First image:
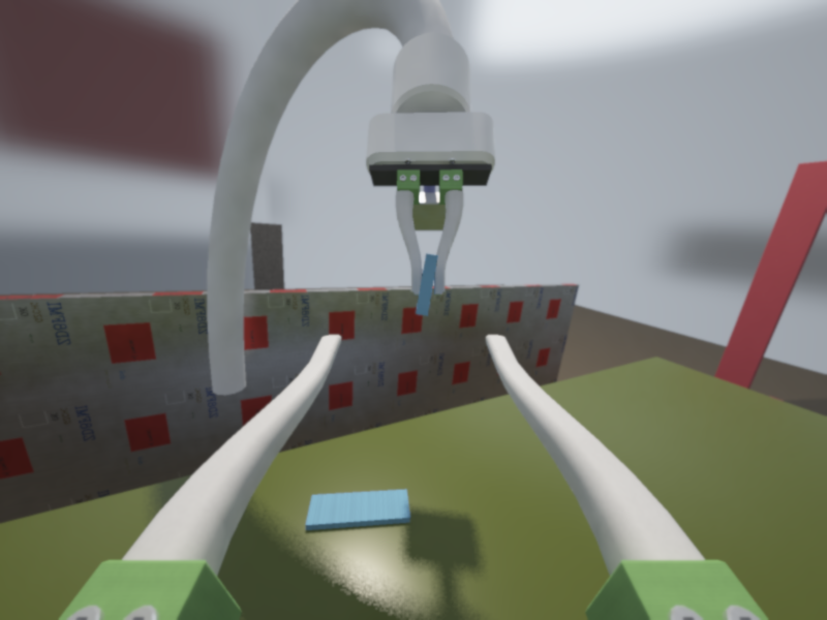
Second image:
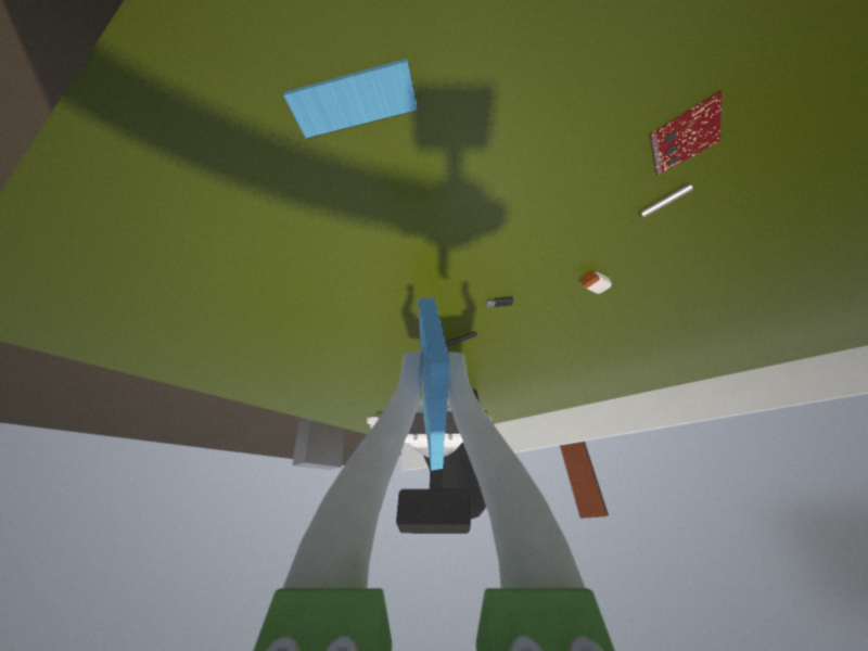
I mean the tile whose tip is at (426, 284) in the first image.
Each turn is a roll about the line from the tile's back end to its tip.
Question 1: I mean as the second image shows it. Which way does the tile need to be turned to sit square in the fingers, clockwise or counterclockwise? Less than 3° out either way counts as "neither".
clockwise
